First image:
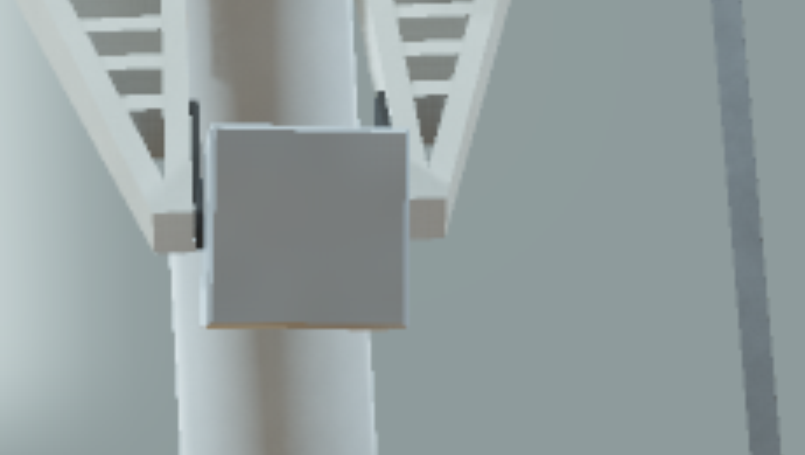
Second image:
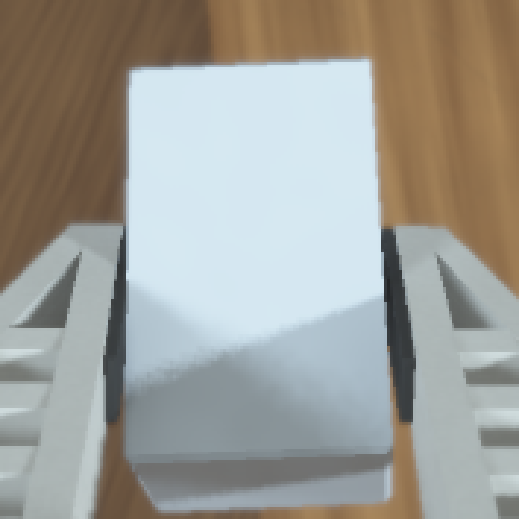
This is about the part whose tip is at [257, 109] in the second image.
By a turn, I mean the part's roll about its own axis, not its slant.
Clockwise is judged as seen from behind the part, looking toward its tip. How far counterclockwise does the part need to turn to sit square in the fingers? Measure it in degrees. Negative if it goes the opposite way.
-4.1
